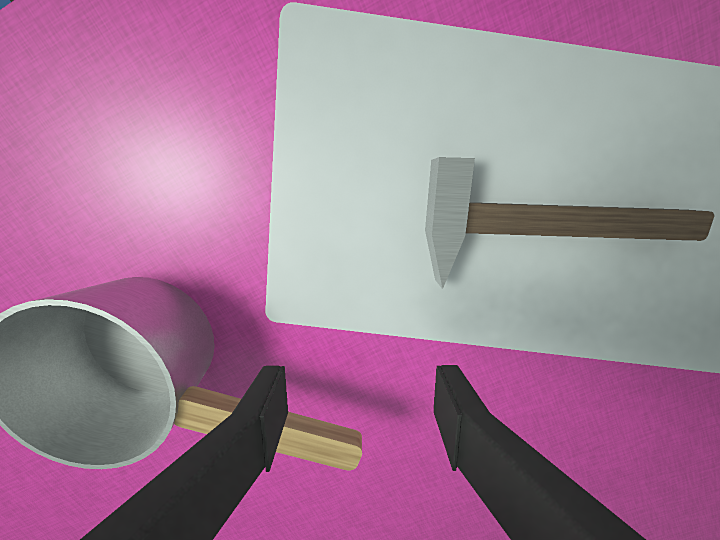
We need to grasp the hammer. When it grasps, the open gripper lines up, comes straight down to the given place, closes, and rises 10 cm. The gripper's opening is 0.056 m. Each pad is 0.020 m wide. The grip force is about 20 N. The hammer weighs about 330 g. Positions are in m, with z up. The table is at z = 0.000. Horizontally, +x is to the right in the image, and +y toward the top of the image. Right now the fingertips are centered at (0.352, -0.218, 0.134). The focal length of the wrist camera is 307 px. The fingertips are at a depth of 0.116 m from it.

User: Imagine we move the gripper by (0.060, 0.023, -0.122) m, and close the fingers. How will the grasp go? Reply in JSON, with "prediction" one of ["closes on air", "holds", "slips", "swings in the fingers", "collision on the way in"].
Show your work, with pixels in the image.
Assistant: Open fingertips: (402, 257) and (478, 256)
Their height above the table: 0.012 m
Way in: clear.
The fingers overlap it by 0.011 m from their tips.
Width at the pads: 0.018 m
Once gripped, the pads press on it about 15° from head-on.
Weight: about 330 g
Center of mass: (461, 213), 0.033 m horizontally from the middle of where it's gripped
The pads can hold that.
Answer: {"prediction": "holds"}
